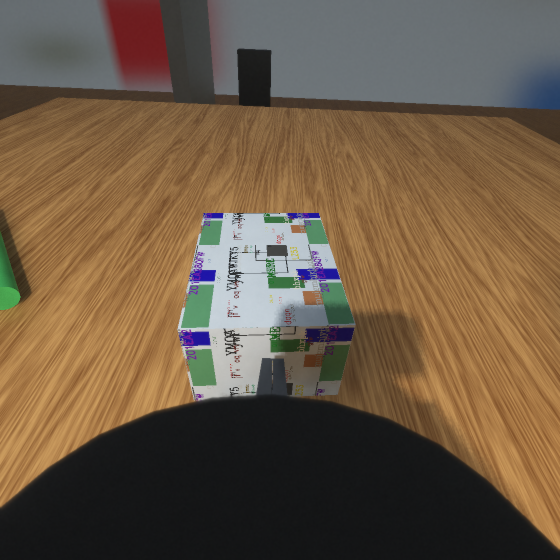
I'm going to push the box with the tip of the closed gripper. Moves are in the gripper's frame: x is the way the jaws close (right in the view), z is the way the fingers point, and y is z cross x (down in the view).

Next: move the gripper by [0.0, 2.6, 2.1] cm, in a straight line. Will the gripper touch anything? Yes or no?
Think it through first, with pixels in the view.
Path of the gripper's tip: [272, 379] to [271, 416]
Height above the table: 6.0 cm to 2.6 cm
Nothing is in the way.
Answer: No

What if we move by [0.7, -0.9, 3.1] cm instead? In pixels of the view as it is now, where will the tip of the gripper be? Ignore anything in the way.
[285, 346]

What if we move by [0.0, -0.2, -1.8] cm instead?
[271, 388]
